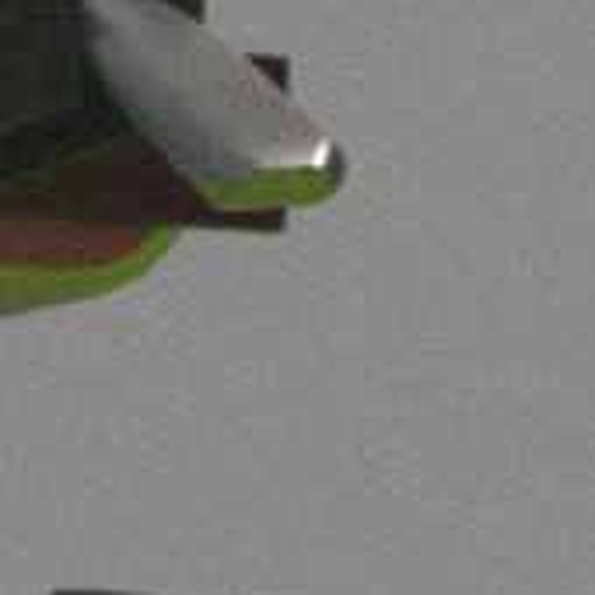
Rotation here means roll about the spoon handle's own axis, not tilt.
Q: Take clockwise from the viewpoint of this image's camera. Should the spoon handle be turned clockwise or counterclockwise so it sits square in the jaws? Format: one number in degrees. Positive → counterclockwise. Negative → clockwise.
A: -8

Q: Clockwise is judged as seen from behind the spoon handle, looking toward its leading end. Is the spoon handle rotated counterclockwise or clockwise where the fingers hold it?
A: clockwise

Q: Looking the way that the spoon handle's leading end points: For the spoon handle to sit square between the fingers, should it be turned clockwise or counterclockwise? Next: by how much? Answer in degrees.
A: 8 degrees counterclockwise

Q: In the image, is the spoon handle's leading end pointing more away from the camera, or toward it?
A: toward
